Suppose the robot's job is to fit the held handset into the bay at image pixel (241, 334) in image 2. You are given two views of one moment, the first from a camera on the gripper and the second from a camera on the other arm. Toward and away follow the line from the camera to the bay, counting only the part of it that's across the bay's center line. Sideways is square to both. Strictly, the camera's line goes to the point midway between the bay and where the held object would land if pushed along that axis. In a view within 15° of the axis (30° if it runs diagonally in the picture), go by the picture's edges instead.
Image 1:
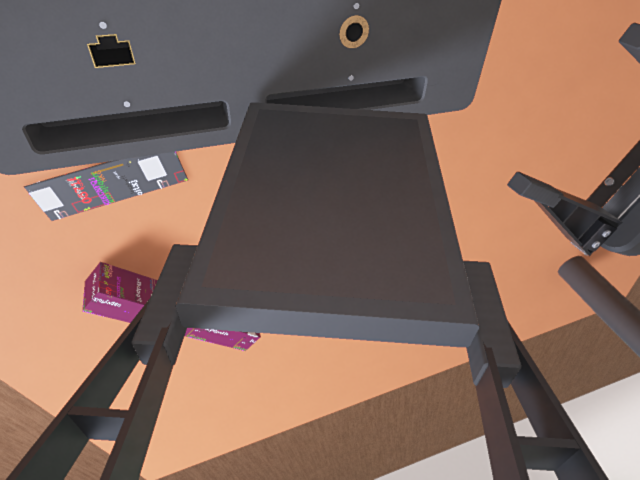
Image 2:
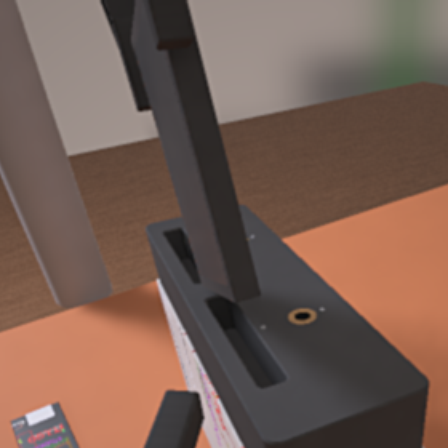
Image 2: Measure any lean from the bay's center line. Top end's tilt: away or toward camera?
away
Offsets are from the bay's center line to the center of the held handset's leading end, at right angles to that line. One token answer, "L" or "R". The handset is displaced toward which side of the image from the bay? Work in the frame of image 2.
L
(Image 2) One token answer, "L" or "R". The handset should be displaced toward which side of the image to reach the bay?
R
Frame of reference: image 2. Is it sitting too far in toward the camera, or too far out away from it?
Too far out away from it
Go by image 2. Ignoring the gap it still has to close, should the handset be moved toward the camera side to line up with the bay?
Yes
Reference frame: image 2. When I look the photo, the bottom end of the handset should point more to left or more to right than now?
left
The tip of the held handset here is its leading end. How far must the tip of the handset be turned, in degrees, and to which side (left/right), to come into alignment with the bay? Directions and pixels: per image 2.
5 degrees, left
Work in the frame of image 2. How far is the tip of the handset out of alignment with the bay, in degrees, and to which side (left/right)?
5 degrees, right
